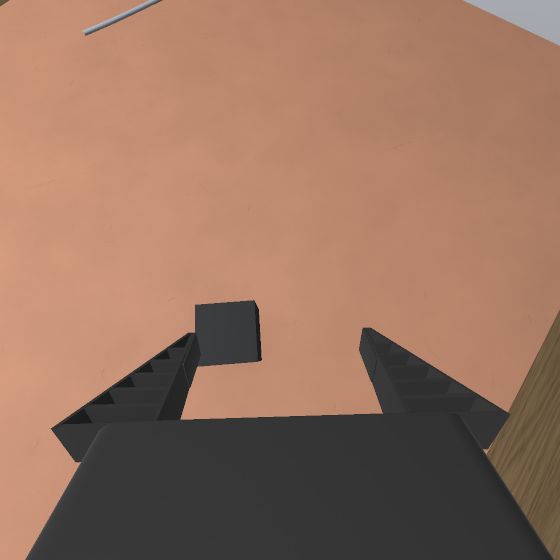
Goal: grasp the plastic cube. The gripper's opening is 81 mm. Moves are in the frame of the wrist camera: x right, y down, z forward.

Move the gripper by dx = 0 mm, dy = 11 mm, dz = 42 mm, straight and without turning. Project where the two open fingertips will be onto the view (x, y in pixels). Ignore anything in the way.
(217, 346) and (341, 342)

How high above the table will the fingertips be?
16 mm

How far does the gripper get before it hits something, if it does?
About 18 mm

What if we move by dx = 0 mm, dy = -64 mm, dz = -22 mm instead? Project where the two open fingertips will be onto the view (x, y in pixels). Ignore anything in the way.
(182, 202) and (376, 197)
